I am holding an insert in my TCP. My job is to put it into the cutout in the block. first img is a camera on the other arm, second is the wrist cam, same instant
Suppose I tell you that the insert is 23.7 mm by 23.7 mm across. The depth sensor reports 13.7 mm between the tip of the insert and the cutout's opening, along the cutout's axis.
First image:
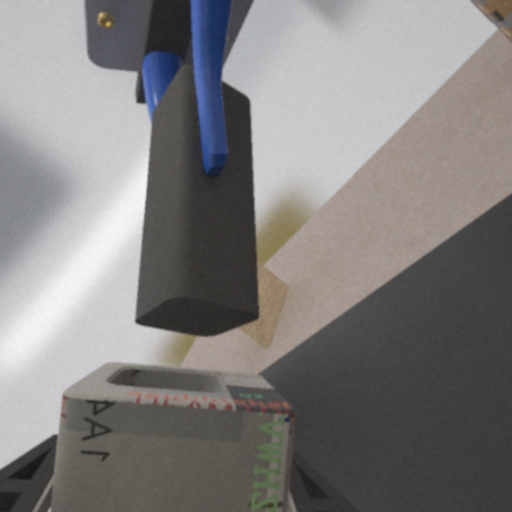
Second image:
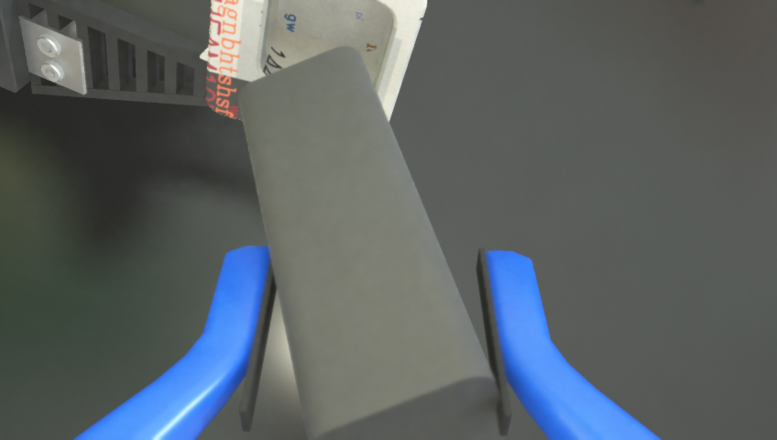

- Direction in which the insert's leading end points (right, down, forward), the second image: [-0.26, -0.73, 0.63]
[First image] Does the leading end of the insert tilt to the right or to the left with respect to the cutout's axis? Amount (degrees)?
Right, 3°
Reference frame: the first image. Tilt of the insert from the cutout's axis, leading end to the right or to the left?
Right
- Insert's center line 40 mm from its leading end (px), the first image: (199, 182)
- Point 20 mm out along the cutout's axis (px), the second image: (308, 111)
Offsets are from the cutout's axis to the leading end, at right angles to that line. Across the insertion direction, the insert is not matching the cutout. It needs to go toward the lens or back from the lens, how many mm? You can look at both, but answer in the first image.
Toward the lens, 1.2 mm.
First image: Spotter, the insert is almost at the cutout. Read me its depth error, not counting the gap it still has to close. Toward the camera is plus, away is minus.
-1.2 mm
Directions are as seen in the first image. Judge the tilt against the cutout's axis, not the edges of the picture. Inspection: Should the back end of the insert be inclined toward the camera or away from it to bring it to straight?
The back end should be inclined 20° toward the camera.
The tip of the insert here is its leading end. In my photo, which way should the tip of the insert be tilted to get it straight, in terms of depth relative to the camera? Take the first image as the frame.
Away from the camera
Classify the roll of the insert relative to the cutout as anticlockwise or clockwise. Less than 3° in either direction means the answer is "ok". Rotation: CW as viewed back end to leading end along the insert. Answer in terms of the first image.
Anticlockwise
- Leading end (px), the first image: (195, 320)
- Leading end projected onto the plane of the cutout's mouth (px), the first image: (190, 378)
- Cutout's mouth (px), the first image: (168, 377)
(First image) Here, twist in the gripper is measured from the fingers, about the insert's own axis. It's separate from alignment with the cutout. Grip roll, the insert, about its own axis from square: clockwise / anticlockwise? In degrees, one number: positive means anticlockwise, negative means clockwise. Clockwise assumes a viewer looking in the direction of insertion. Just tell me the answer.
17
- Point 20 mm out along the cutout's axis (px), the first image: (177, 291)
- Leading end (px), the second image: (315, 111)
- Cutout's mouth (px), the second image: (324, 46)
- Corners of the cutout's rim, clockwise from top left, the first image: (105, 383), (125, 365), (216, 372), (224, 393)
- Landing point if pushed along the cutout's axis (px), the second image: (326, 68)
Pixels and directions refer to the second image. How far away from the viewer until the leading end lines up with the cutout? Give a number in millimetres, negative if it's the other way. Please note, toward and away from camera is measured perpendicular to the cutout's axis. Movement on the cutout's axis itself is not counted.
-5.0
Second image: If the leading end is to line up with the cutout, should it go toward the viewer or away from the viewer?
Toward
